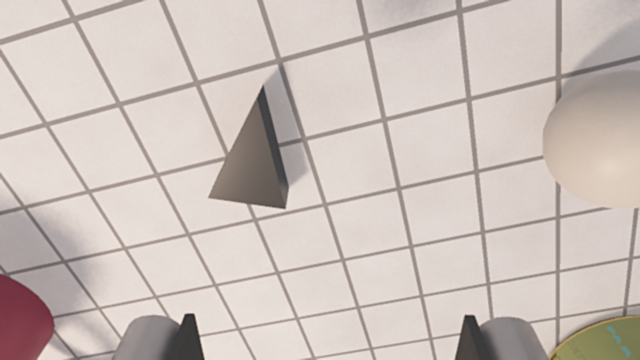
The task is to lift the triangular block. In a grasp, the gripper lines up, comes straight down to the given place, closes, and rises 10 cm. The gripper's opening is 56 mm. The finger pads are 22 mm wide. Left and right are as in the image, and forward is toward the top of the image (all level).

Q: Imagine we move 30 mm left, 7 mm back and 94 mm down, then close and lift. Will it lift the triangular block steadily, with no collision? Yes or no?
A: Yes

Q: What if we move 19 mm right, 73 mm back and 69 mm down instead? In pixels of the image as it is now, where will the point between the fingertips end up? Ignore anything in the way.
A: (369, 326)

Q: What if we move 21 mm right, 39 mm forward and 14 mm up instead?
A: (476, 247)

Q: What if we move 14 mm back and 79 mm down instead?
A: (328, 203)

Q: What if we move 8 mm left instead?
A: (292, 346)

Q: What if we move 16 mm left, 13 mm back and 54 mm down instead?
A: (283, 239)
